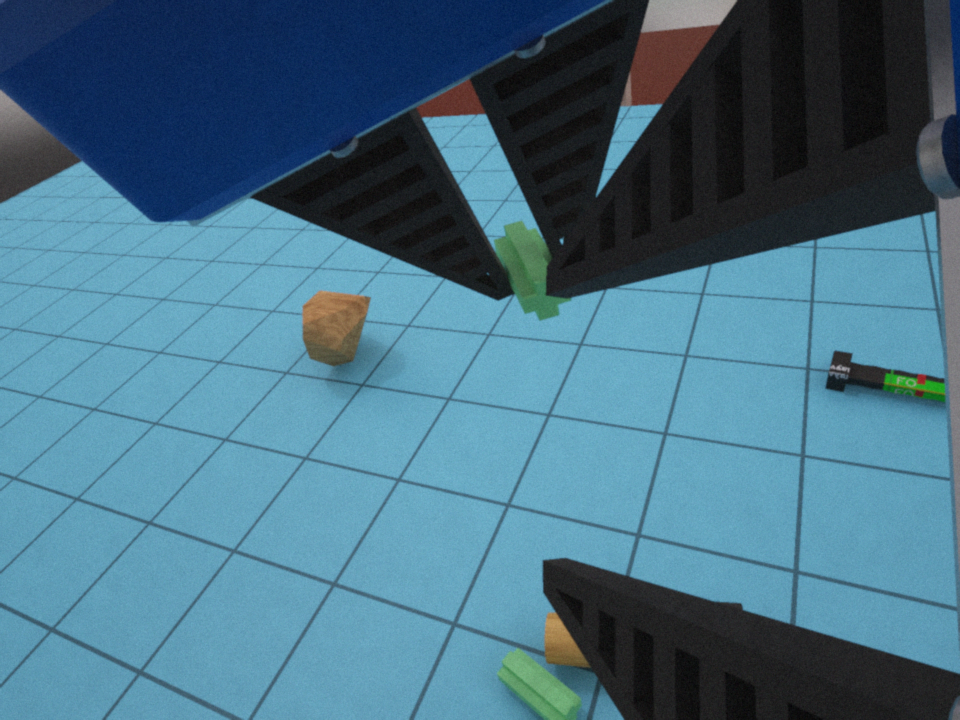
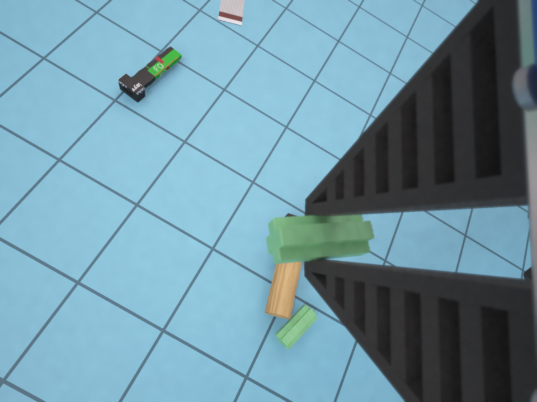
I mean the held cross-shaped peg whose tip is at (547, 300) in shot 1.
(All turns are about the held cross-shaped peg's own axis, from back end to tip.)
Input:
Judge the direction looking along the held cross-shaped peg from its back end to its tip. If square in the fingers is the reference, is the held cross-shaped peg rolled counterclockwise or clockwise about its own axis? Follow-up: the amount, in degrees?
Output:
counterclockwise, 15°
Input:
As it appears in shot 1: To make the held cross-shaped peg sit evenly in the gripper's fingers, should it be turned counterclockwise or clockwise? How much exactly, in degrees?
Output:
counterclockwise, 15°
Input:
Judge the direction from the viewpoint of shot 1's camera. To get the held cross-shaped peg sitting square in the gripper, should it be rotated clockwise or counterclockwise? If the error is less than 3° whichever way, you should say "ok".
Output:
counterclockwise
